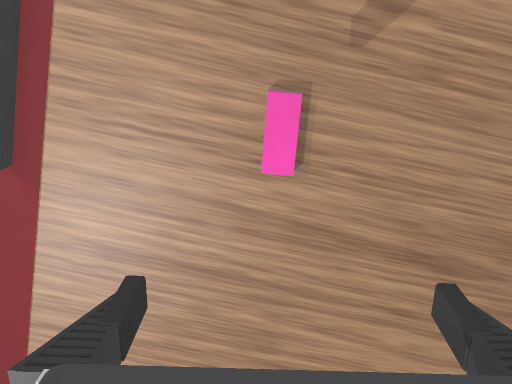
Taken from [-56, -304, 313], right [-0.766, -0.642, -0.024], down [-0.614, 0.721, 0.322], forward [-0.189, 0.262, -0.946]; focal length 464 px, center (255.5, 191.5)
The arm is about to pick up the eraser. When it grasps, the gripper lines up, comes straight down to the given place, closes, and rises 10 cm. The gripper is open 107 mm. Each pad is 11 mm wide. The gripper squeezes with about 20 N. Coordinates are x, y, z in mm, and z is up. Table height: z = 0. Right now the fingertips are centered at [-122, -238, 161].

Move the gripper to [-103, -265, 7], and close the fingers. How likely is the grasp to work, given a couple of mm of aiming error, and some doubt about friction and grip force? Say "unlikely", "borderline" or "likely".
likely

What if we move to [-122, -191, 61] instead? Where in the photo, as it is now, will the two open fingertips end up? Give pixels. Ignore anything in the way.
[142, 257] and [318, 261]

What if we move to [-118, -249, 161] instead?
[154, 267] and [446, 274]

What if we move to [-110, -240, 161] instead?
[122, 270] and [412, 277]
